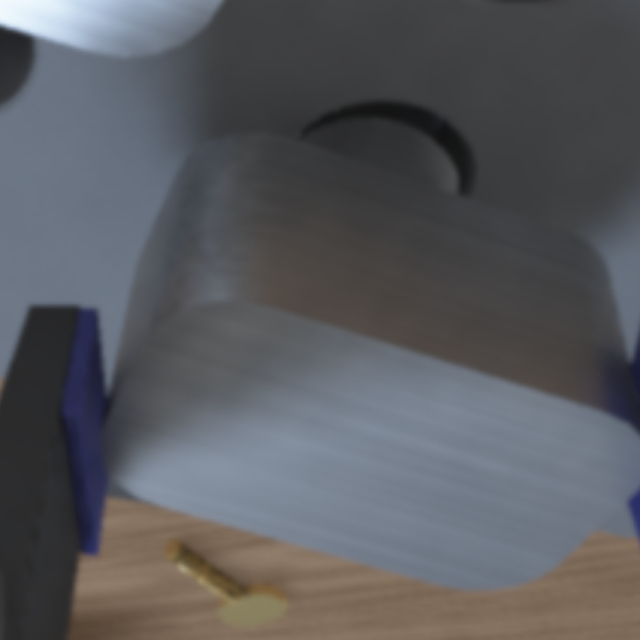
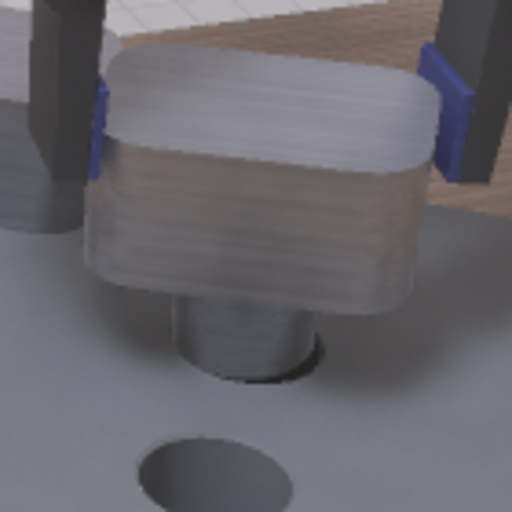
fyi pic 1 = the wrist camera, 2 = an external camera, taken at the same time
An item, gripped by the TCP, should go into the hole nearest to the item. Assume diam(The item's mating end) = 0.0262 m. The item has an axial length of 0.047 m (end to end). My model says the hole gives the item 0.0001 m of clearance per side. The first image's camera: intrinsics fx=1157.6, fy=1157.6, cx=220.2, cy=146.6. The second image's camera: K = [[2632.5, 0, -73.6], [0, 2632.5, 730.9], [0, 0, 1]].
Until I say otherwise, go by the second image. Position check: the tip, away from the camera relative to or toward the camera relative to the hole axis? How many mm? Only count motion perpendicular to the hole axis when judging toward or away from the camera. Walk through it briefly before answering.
The second image: tip at [241, 341], hole at [248, 342]
The first image: tip at [365, 185], hole at [377, 177]
Let g be the gap along the axis, d the offset away from the second image's camera, and s the offset to the right in the second image
s ≈ -1.3 mm
In the second image it looks 0.0 mm out along the axis: 0.86 g + 0.52 d = 0.0
In the first image it looks 1.0 mm out along the axis: 0.66 g - 0.68 d + 0.33 s = 1.0
Solving: g = 0.8 mm, d = -1.3 mm
Answer: toward, 1.3 mm
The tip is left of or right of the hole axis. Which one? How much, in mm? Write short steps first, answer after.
Tip at [241, 341], hole at [248, 342]
Gap along the axis ≈ 0.8 mm
Pushed straight in, it lands at [241, 345]
Its miss has a component of 7.3 px left
Scale that way ≈ 5.48 px/mm
Offset = 7.3 / 5.48 = 1.3 mm
Answer: left, 1.3 mm
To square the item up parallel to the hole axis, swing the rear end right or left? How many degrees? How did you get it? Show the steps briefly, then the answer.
Tip at [241, 341]
30 mm back along its center line: [257, 195]
If it were straight, that would be at [265, 195]
The difference has a component of 8.2 px left
At about 5.73 px/mm, that's 8.2 / 5.73 = 1.4 mm
Its rear end leans asin(1.4 / 30) = 3° that way, so its tip points right
Answer: right, 3 deg
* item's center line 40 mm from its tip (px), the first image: [365, 409]
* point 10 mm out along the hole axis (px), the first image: [381, 225]
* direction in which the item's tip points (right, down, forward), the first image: [0.10, -0.63, 0.77]
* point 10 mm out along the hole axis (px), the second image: [256, 295]
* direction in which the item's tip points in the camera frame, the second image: [-0.01, 0.76, 0.65]
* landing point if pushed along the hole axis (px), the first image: [365, 181]
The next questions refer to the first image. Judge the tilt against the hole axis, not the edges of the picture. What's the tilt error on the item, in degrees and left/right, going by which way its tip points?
3° right
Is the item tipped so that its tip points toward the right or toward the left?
Its tip points toward the right.
